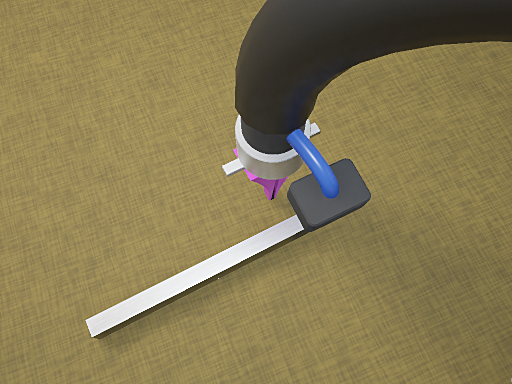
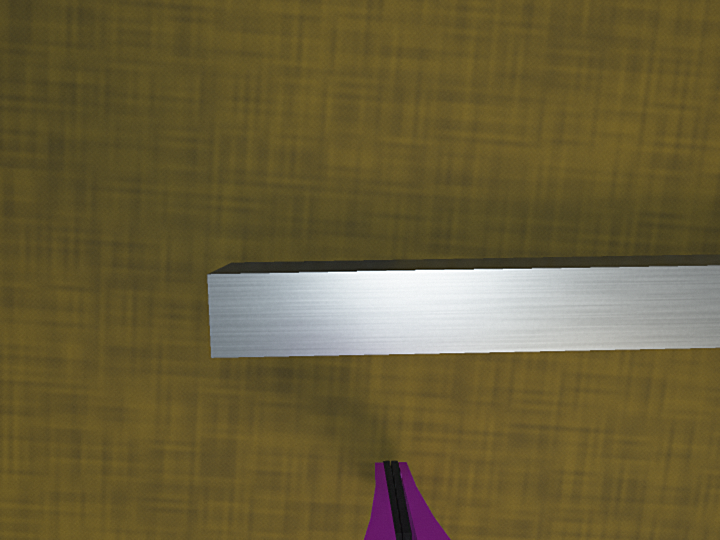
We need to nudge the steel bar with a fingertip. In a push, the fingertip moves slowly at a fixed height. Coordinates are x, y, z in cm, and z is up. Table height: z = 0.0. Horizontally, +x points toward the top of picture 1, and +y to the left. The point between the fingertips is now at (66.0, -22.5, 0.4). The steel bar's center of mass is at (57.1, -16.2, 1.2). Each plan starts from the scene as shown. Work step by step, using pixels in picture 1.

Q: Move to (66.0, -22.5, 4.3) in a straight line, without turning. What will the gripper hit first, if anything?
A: Path of the gripper's tip: (269, 195) to (270, 181)
Height above the table: 0.4 cm to 4.3 cm
Nothing is in the way.
Answer: Nothing

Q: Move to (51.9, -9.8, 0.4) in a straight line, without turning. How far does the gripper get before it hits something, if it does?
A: Path of the gripper's tip: (269, 195) to (151, 319)
Height above the table: 0.4 cm to 0.4 cm
After 9.3 cm, a finger hits the steel bar at (214, 255).
Answer: About 9.3 cm
